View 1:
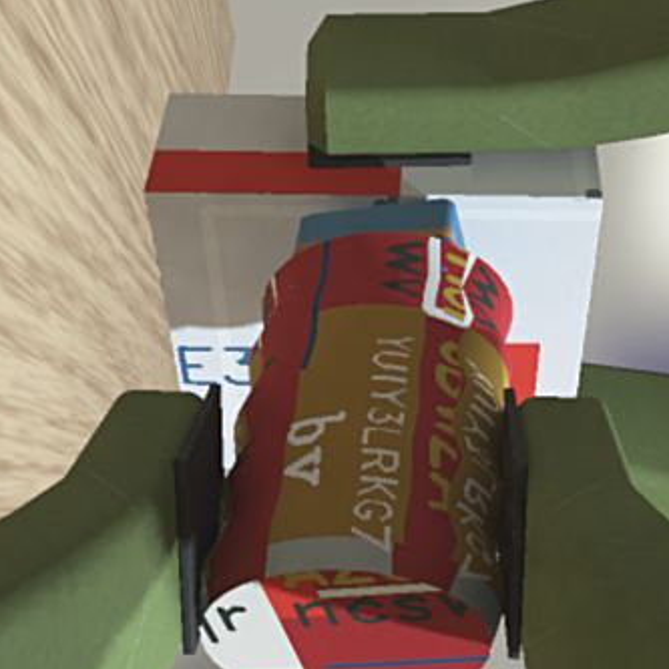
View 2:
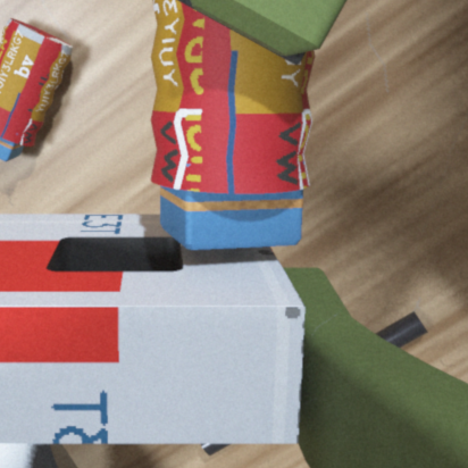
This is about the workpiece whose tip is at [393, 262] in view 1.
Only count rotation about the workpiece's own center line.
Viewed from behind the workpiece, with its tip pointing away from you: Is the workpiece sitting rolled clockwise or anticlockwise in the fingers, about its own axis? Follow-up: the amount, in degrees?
anticlockwise, 12 deg
